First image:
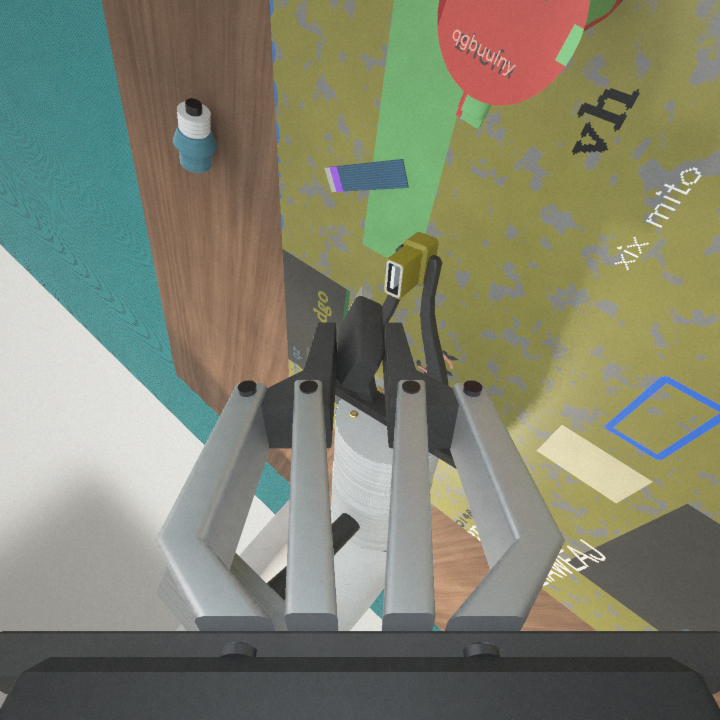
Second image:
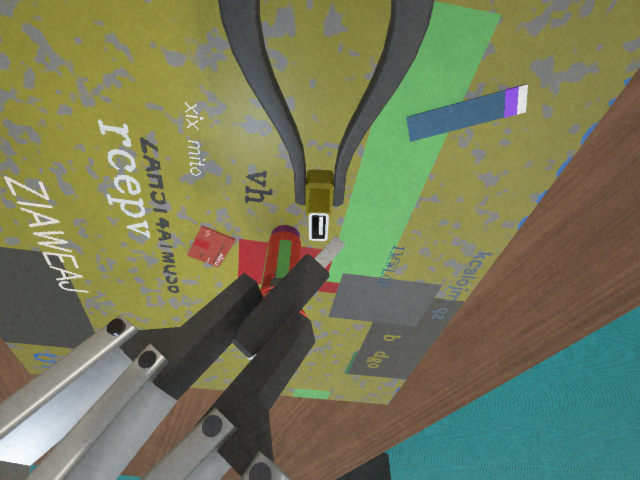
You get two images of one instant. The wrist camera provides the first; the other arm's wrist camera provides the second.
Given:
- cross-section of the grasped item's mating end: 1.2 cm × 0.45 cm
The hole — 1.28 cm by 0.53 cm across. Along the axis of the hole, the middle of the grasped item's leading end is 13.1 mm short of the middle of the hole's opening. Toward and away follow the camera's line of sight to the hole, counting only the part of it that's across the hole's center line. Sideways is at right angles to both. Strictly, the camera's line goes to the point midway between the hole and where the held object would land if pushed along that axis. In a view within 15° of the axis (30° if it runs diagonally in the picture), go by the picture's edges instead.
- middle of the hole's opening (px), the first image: (393, 279)
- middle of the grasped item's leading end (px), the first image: (359, 300)
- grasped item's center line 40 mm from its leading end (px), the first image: (359, 367)
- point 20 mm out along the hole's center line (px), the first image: (361, 304)
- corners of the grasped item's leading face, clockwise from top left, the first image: (361, 285), (372, 290), (358, 315), (347, 310)
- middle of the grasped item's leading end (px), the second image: (334, 245)
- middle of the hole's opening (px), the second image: (318, 227)
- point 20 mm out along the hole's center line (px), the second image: (317, 270)
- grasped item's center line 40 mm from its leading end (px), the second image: (251, 337)
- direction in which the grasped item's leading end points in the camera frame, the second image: [0.62, -0.65, 0.44]
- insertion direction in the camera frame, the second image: [0.03, -0.74, 0.67]
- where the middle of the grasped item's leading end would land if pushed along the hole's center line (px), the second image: (334, 218)
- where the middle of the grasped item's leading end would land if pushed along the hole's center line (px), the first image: (380, 285)

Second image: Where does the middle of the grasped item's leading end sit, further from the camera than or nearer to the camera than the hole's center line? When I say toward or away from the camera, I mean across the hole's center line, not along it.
nearer

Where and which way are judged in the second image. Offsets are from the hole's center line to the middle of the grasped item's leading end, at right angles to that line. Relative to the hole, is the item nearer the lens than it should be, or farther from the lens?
Nearer

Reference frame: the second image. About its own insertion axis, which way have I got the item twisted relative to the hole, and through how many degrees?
Clockwise, through 23 degrees.

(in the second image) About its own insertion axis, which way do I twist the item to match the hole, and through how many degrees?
Counterclockwise, through 23 degrees.

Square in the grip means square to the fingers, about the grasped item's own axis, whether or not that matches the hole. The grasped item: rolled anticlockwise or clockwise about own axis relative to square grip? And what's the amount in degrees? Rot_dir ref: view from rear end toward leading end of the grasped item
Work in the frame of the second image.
clockwise, 26°

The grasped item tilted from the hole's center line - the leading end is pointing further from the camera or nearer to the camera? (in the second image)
nearer

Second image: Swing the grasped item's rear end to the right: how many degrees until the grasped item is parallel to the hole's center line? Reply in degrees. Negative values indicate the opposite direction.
37

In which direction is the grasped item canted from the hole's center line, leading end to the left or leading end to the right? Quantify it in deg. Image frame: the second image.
right, 37°
